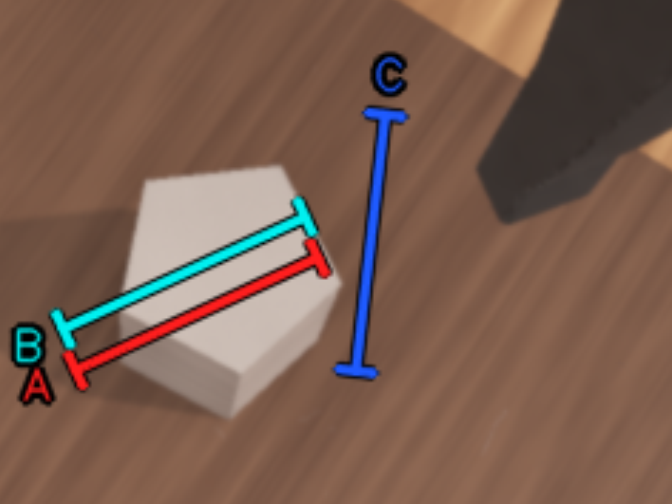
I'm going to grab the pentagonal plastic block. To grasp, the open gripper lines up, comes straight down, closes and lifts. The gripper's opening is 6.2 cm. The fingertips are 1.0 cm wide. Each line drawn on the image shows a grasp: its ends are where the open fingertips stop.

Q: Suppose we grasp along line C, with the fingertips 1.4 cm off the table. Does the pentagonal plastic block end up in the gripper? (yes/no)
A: no
